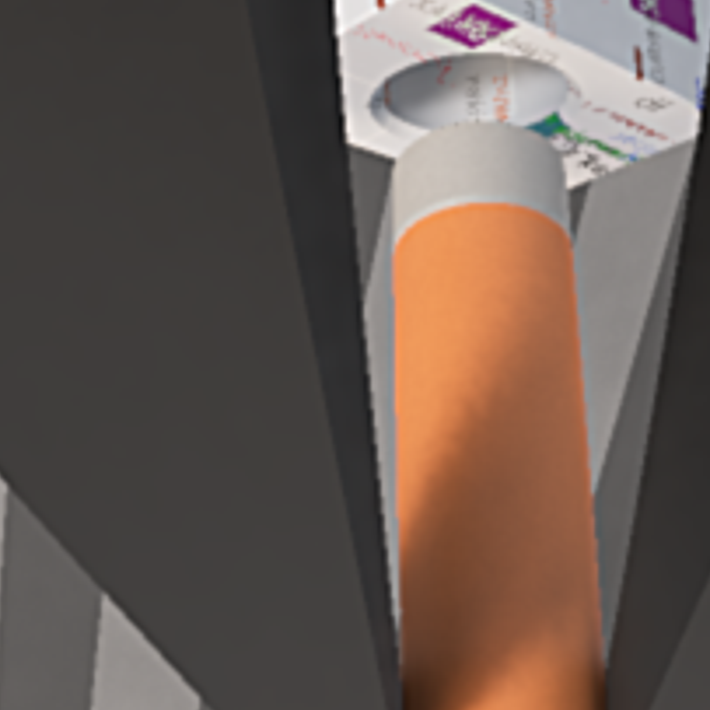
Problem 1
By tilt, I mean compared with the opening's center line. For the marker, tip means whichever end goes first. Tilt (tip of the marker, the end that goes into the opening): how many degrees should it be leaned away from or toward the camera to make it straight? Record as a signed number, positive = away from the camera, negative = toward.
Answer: -14°
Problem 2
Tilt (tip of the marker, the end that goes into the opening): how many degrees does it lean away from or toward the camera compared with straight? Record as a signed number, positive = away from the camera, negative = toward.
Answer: 14°
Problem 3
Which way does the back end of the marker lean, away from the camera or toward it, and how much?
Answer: Toward the camera, 14 degrees.
